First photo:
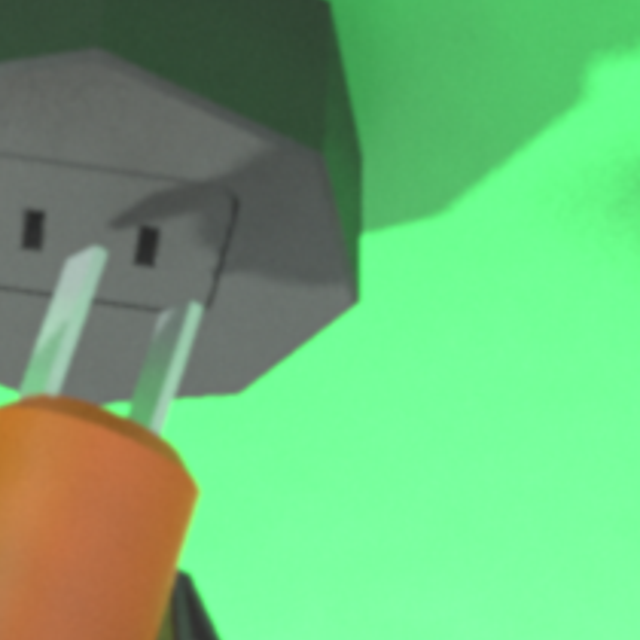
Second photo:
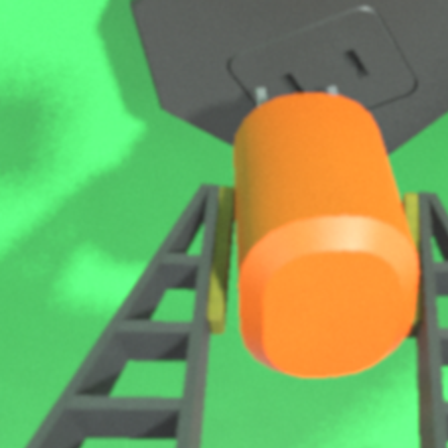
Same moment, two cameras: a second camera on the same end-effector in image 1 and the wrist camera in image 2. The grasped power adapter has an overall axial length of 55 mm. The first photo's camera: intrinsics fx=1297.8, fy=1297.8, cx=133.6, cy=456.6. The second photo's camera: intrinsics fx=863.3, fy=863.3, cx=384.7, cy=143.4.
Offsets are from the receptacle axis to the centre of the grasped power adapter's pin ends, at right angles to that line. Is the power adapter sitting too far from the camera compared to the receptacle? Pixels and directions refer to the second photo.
Yes
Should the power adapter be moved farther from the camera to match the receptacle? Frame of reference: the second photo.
No
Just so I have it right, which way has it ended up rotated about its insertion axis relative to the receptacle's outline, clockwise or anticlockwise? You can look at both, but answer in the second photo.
Clockwise
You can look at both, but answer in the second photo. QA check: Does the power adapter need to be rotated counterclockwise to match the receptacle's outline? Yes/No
Yes
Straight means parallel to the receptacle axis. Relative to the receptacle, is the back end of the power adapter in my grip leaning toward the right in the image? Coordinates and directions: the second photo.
Yes
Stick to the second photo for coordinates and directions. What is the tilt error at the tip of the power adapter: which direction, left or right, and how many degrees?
Left, 5°
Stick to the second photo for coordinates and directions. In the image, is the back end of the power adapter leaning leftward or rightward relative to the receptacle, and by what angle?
Rightward, 5°
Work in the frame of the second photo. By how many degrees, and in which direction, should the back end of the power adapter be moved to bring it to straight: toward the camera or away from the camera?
15°, away from the camera
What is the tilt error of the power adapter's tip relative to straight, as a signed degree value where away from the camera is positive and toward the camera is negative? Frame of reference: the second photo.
+15°
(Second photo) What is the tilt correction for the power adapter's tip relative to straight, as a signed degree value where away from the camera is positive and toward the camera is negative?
-15°
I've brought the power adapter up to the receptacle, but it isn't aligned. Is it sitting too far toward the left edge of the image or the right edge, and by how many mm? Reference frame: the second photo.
The left edge, 5.2 mm
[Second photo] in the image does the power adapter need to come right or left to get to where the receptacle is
right
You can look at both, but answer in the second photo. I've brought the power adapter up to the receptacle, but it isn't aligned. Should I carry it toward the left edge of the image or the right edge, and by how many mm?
The right edge, 5.2 mm
